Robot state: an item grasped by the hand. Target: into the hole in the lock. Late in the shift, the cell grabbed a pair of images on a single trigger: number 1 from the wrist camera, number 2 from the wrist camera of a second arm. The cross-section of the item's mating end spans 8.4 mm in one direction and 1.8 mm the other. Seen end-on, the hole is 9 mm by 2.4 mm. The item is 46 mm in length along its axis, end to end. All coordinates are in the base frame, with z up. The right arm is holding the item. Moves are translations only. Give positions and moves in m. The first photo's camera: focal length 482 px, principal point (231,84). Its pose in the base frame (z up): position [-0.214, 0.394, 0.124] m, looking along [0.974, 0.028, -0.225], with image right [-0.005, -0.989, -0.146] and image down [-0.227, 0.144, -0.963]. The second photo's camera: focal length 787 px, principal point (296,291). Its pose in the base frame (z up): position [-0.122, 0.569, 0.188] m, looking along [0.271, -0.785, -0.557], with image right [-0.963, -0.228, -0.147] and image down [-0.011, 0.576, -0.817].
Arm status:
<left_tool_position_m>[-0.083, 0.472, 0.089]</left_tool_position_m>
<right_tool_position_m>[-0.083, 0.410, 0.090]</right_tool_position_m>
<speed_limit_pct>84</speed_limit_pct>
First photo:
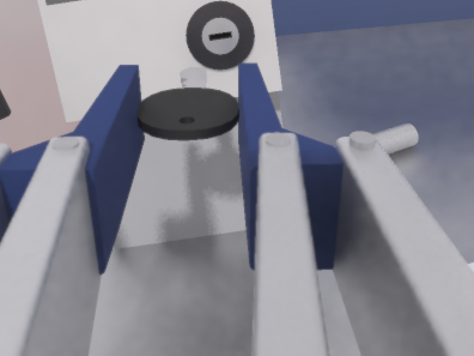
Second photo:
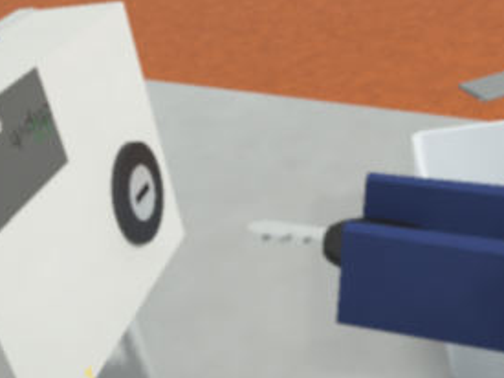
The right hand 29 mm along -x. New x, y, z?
[-0.112, 0.410, 0.090]
